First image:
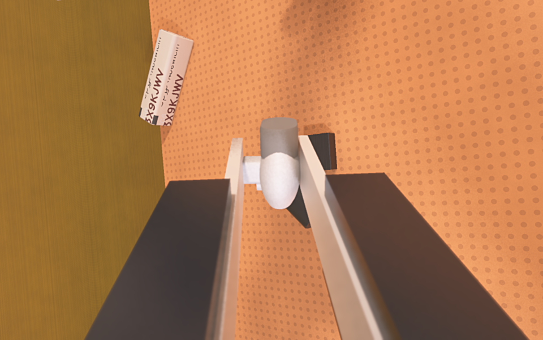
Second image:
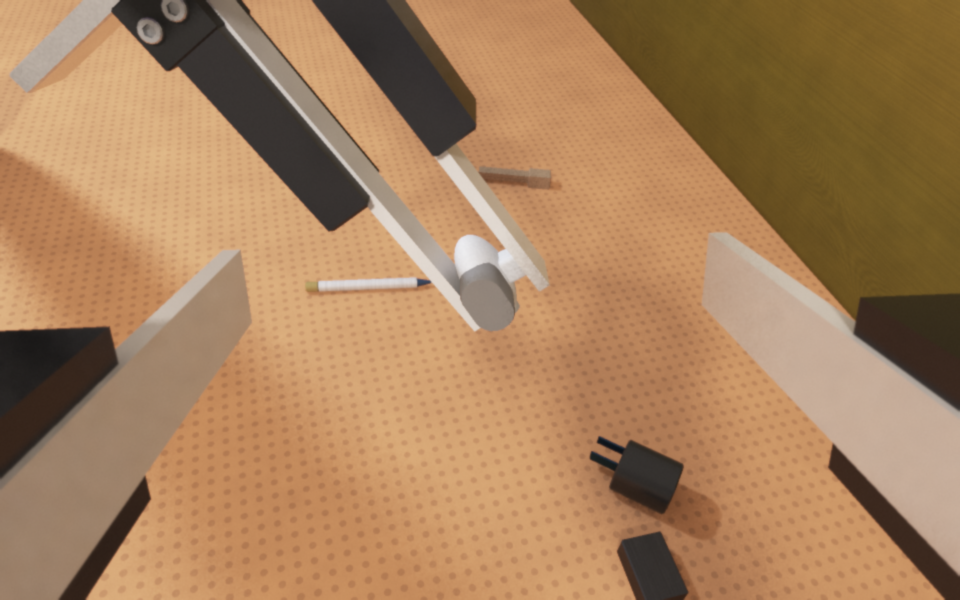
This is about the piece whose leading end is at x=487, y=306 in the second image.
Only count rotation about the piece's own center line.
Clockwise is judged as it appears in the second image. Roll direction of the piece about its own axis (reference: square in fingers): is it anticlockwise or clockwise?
Clockwise
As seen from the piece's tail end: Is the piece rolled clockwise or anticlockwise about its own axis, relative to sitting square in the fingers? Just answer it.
Anticlockwise
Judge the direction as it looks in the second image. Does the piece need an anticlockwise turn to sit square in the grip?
Yes
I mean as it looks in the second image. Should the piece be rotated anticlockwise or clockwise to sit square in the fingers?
Anticlockwise
